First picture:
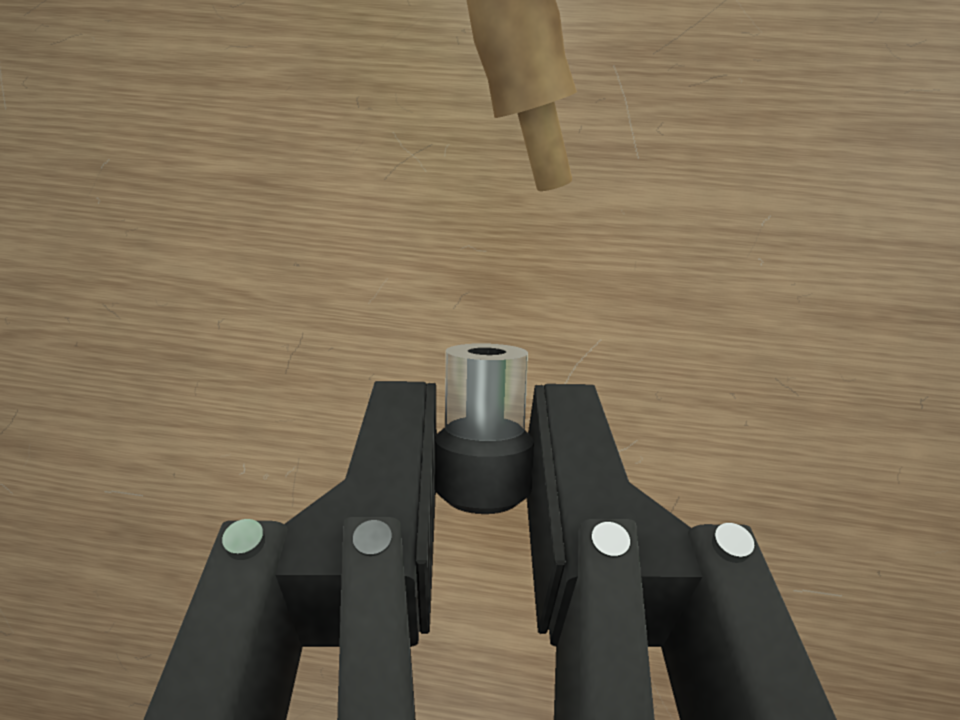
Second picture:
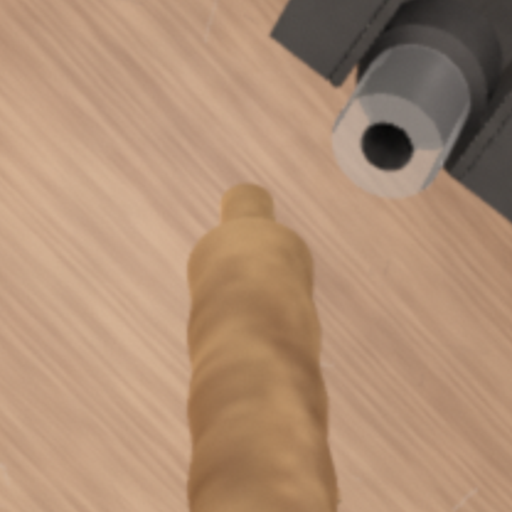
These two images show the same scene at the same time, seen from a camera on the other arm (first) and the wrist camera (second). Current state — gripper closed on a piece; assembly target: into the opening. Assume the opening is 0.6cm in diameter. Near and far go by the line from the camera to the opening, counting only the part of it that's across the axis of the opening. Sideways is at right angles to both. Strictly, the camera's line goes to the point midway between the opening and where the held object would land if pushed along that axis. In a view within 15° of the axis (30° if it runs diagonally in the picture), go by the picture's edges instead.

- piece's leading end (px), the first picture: (554, 185)
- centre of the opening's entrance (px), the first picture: (486, 351)
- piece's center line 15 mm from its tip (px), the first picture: (527, 75)
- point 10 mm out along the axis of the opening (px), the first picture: (488, 285)
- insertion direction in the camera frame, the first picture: [-0.03, 0.98, 0.21]
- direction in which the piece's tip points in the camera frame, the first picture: [0.29, 0.87, 0.39]
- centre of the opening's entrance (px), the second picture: (386, 147)
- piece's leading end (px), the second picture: (247, 205)
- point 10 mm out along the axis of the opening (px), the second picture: (360, 192)
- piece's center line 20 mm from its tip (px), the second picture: (253, 330)
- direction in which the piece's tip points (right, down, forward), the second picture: [-0.05, -0.66, 0.75]
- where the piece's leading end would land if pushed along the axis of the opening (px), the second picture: (325, 89)
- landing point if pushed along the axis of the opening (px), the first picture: (546, 353)
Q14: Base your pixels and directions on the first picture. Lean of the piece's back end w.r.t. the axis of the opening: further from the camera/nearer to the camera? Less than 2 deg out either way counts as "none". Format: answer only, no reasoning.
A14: nearer
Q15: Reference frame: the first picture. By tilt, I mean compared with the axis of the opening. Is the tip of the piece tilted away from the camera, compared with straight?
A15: Yes
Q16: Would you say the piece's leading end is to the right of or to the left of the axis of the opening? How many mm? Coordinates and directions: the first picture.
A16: 9 mm right
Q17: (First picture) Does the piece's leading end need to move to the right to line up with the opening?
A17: no
